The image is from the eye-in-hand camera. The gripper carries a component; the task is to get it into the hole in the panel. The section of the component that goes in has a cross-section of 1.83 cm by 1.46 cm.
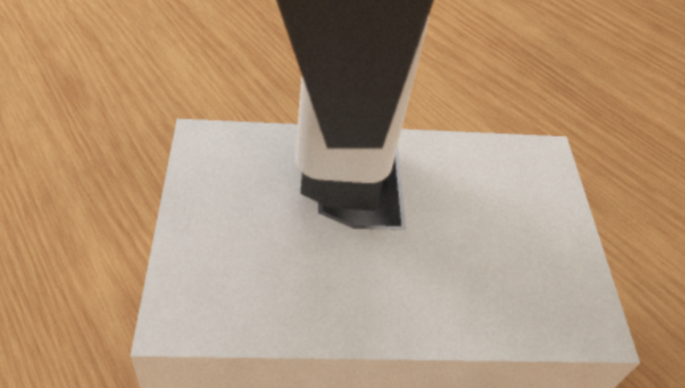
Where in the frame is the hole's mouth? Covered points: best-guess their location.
(360, 184)

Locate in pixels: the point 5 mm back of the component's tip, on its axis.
(340, 155)

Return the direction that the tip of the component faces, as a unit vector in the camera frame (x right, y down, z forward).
[-0.11, 0.70, 0.71]

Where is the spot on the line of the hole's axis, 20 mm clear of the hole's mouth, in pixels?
(373, 119)

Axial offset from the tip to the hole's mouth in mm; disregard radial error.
1.8 mm

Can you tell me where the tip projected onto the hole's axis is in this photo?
(361, 179)

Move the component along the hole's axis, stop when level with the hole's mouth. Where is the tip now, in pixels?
(337, 176)

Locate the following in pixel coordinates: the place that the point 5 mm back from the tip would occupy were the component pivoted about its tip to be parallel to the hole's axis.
(340, 155)

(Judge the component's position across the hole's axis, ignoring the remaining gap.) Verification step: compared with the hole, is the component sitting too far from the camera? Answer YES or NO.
YES

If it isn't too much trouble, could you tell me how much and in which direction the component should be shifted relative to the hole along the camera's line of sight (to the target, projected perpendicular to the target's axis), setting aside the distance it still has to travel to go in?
1.1 mm toward the camera

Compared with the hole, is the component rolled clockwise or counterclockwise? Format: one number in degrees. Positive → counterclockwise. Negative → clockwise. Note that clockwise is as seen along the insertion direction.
-2

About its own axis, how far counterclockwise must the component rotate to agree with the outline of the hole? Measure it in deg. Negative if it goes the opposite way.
+2
